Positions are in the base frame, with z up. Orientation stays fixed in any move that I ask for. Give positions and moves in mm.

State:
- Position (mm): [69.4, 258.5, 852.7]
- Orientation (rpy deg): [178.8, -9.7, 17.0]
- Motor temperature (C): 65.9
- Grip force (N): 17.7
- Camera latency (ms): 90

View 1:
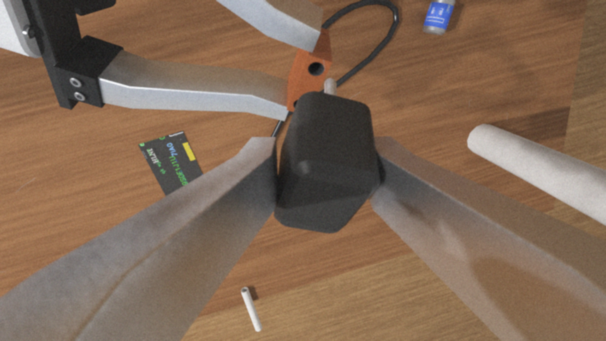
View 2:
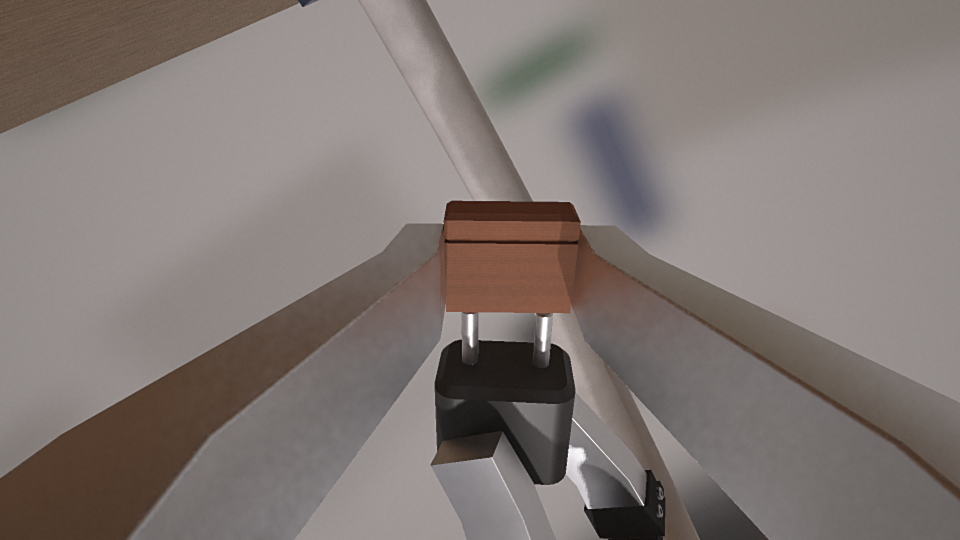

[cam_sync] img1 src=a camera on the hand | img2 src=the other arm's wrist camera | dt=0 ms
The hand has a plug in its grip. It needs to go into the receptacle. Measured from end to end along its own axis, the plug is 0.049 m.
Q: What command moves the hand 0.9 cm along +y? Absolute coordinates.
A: [69.4, 267.5, 852.7]
